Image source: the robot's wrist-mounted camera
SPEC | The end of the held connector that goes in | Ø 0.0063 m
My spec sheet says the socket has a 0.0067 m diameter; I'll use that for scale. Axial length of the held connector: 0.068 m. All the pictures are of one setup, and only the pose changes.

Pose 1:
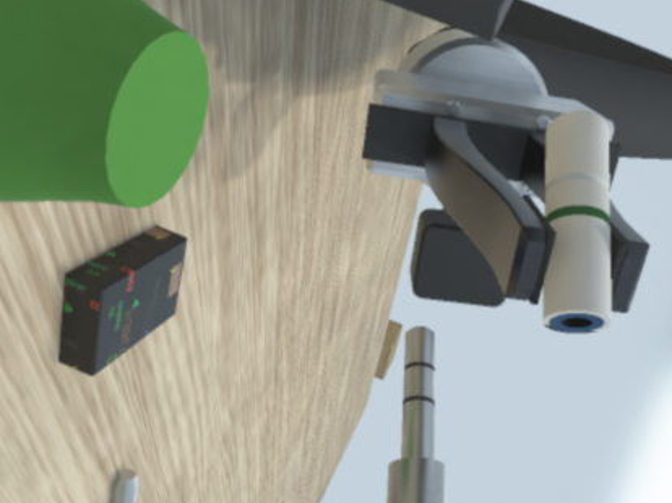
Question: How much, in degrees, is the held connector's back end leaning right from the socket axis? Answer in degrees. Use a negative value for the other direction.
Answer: 4
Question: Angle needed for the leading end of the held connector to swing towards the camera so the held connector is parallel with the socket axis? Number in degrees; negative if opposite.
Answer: 12
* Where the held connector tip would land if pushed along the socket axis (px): (422, 309)
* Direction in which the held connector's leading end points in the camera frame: [0.02, -0.85, 0.52]

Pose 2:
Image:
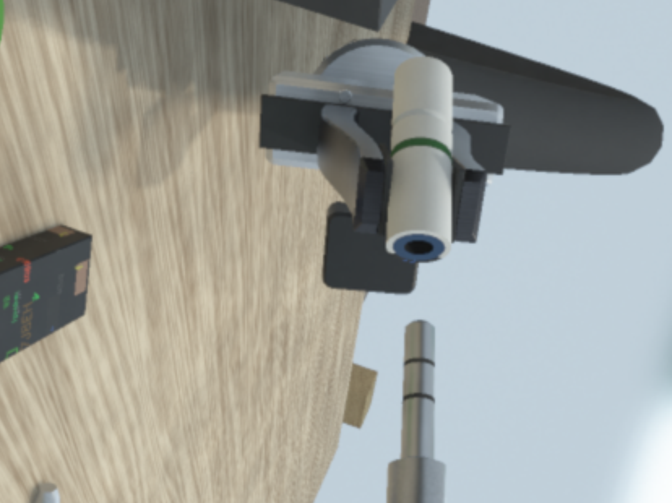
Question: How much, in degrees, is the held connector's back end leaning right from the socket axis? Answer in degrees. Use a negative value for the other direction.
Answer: 0
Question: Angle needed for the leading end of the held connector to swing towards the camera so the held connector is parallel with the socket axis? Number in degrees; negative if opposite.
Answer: 4
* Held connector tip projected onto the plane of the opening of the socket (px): (422, 243)
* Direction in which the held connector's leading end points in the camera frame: [0.02, -0.88, 0.48]

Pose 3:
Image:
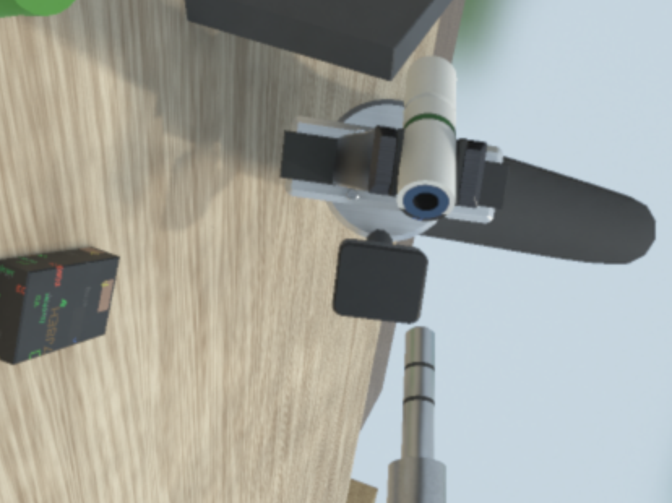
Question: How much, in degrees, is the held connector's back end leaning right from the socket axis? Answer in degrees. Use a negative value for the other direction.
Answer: 1
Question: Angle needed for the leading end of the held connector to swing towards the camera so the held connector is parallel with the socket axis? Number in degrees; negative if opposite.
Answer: -3
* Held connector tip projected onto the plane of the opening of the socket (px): (426, 194)
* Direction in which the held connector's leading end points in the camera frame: [0.02, -0.85, 0.52]

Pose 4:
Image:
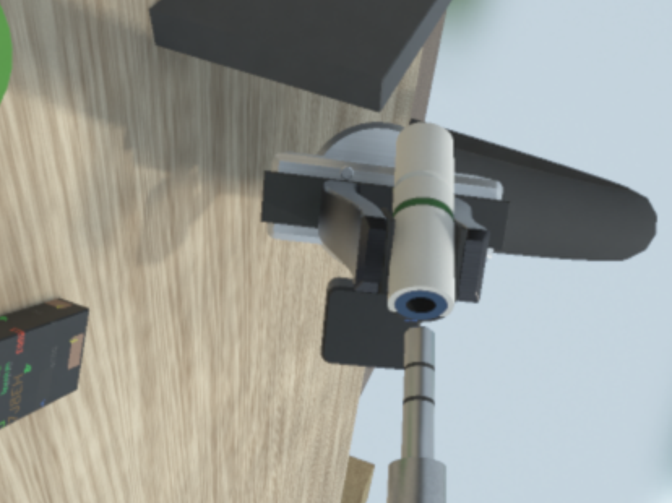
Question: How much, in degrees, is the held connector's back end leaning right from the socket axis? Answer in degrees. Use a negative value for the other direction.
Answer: 0
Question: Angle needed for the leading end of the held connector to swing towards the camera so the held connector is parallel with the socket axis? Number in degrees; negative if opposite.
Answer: 0
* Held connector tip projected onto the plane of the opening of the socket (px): (421, 305)
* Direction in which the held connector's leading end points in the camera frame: [0.02, -0.85, 0.52]

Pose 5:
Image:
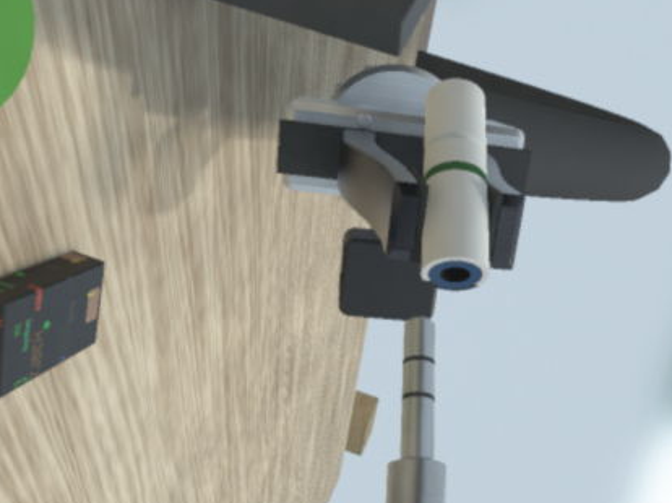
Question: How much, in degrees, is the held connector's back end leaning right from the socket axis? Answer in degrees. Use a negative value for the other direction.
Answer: 0
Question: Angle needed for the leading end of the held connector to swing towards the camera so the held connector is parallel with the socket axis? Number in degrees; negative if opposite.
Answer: 0
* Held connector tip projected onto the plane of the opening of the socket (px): (420, 273)
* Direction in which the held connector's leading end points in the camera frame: [0.02, -0.90, 0.44]

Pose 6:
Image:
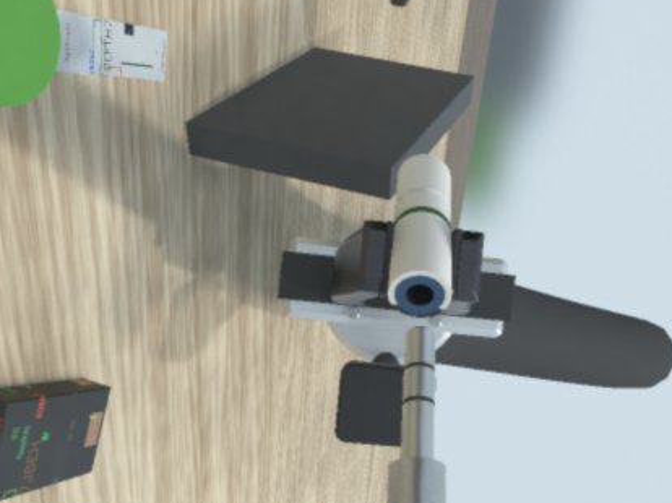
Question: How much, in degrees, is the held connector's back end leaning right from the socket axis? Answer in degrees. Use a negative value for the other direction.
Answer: 0
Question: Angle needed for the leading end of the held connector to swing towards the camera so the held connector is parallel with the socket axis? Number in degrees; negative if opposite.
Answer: -14
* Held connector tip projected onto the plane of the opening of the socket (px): (421, 290)
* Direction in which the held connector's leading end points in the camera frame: [0.02, -0.85, 0.52]

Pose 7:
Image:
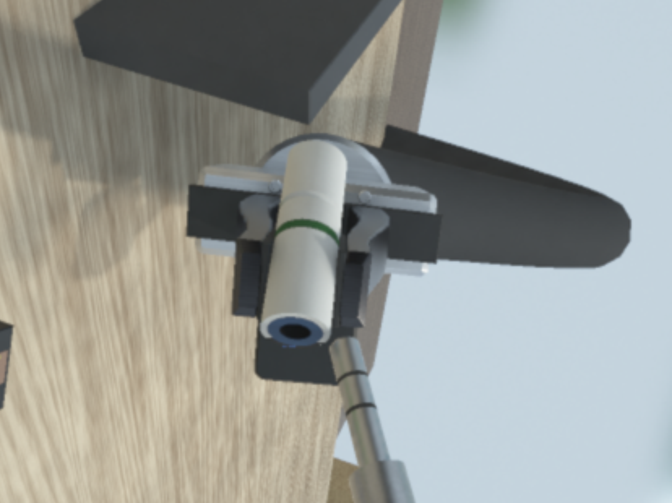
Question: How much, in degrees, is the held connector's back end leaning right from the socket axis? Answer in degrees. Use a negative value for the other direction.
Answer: 16
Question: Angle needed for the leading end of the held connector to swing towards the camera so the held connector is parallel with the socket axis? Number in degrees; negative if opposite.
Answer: 4
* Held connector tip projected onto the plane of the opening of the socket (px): (343, 339)
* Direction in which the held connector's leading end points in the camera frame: [-0.27, -0.81, 0.53]

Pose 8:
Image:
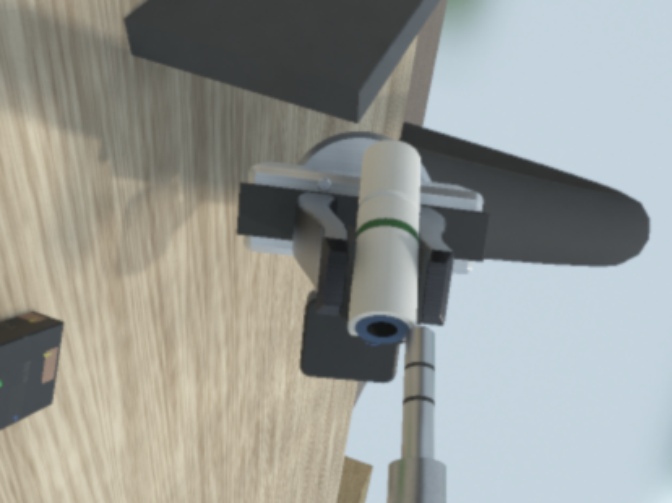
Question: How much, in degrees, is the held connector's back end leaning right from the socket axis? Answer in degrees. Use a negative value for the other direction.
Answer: 0
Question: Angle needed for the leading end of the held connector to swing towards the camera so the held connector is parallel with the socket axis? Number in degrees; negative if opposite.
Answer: 0
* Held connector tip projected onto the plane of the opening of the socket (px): (420, 330)
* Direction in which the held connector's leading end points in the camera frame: [0.02, -0.85, 0.52]
